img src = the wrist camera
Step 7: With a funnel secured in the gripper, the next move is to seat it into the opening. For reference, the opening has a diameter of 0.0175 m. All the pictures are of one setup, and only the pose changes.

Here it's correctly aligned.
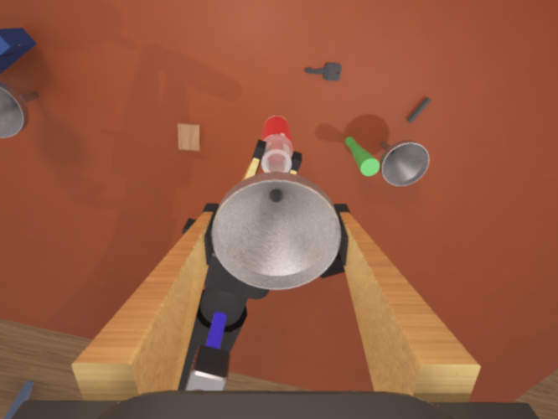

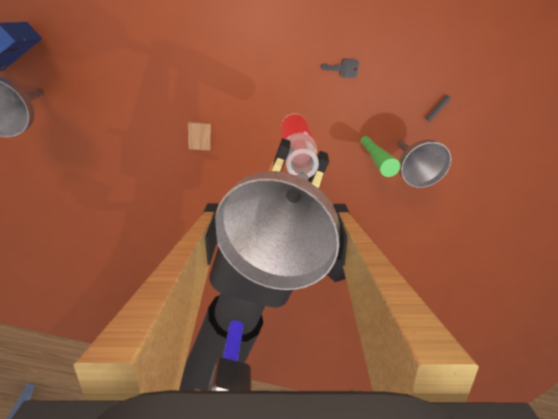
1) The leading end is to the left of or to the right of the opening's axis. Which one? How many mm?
left, 2 mm
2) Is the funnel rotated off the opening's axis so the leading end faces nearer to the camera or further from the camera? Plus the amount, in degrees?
further, 3°
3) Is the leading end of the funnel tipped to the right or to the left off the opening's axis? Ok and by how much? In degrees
right, 14°
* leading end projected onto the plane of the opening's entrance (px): (301, 171)

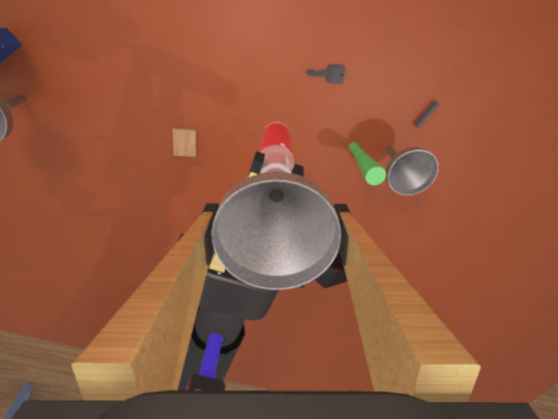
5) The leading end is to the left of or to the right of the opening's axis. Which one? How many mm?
0 mm
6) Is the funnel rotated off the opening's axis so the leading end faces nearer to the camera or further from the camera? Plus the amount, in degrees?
0°
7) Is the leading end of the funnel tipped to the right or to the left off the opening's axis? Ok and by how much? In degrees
0°
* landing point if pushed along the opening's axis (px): (276, 175)

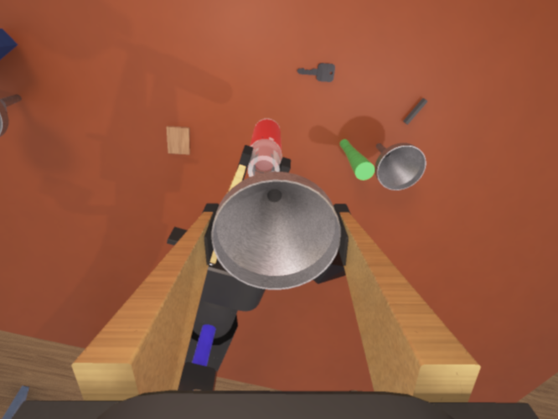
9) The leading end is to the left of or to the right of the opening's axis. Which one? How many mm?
right, 8 mm
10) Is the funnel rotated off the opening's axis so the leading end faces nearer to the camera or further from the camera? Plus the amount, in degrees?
0°
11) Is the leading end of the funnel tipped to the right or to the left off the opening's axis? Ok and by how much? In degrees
left, 1°
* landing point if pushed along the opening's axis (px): (273, 170)

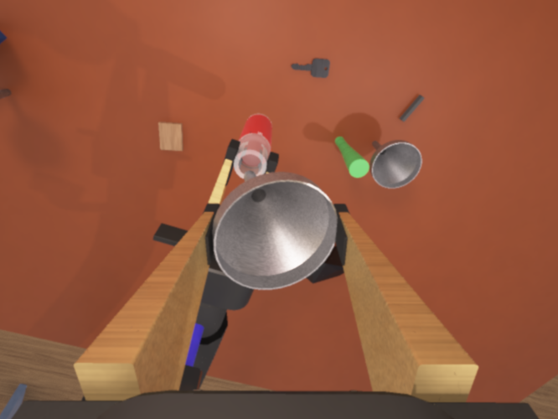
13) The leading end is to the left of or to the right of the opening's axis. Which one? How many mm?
right, 1 mm
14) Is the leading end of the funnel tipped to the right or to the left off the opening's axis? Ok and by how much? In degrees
left, 15°
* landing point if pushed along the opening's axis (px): (250, 171)

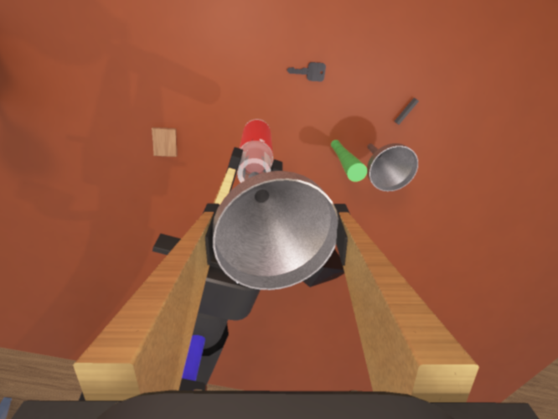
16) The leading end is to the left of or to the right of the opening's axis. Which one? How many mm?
0 mm
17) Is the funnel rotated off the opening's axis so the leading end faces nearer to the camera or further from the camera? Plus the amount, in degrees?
further, 1°
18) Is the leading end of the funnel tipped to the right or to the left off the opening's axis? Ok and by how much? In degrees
left, 10°
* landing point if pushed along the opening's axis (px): (254, 176)

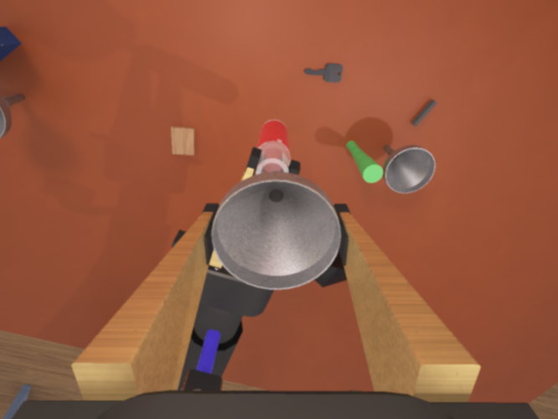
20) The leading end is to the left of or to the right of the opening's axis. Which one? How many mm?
right, 3 mm
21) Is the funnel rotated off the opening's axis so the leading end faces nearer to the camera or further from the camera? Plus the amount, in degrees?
0°
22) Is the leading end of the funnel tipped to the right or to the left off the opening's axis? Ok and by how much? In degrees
0°
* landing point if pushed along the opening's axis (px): (276, 174)

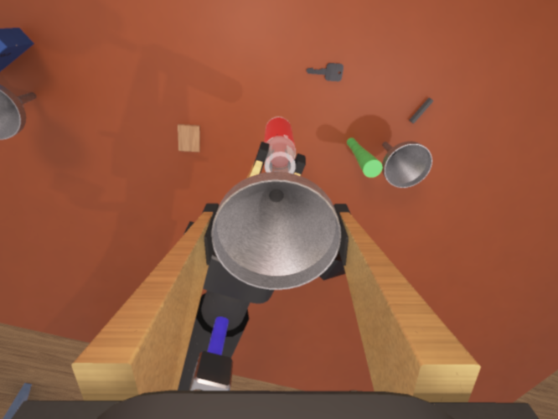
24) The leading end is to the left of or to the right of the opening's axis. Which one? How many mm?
left, 3 mm
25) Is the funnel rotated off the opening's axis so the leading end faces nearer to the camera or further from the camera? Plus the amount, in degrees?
0°
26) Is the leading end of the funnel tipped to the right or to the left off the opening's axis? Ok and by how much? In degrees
0°
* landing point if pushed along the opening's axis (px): (276, 166)
